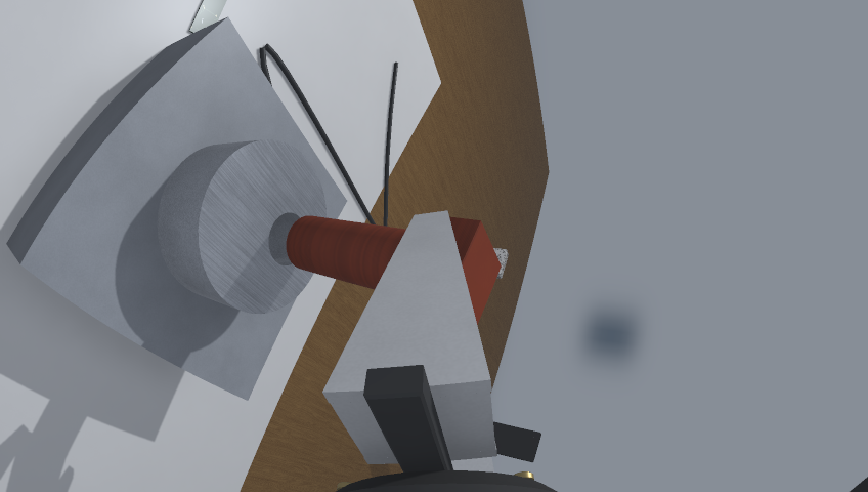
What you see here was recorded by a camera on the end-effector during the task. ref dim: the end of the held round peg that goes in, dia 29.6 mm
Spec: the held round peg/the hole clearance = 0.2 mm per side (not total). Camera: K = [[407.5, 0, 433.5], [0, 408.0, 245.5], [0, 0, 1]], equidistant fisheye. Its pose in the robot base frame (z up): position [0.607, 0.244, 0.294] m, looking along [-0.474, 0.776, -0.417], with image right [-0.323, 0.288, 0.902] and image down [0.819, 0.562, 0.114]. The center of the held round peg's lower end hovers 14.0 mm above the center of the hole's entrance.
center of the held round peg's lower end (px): (307, 242)
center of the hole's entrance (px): (288, 239)
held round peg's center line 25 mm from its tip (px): (339, 249)
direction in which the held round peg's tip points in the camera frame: [-0.84, -0.14, 0.53]

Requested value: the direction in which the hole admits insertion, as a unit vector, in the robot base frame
[0.00, 0.00, -1.00]

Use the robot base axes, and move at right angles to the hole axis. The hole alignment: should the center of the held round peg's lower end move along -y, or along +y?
-y

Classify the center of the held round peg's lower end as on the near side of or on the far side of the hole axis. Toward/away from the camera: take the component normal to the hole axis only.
far side

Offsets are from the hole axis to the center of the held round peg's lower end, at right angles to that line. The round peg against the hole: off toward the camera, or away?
away

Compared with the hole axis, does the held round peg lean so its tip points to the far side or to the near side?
far side
